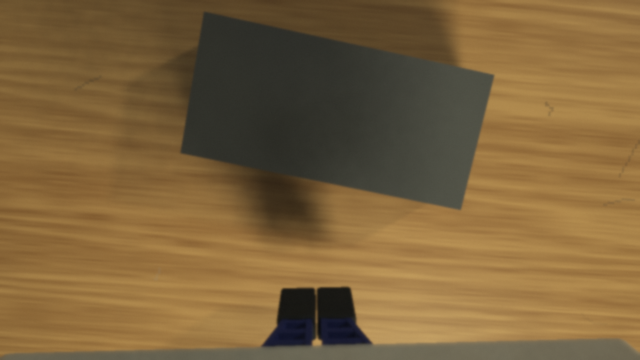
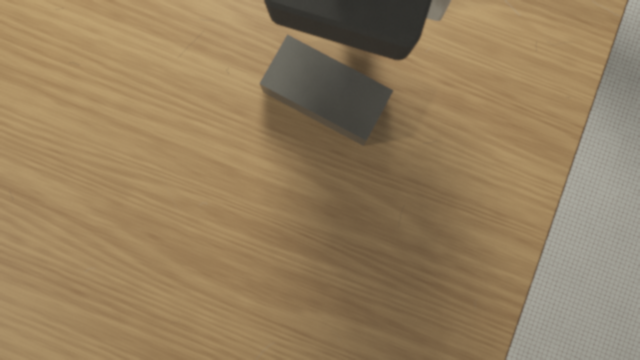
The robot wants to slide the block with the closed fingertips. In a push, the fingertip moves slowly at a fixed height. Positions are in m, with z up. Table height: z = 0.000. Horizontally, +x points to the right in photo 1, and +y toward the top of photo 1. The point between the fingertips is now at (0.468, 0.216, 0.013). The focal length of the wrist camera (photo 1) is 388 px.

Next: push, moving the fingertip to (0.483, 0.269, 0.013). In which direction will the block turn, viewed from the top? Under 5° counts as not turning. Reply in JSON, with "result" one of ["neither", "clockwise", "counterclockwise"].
{"result": "counterclockwise"}

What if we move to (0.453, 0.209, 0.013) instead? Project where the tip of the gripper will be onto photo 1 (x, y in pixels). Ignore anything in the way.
(261, 323)

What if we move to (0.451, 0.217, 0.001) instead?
(260, 279)

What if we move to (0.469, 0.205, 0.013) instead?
(318, 335)
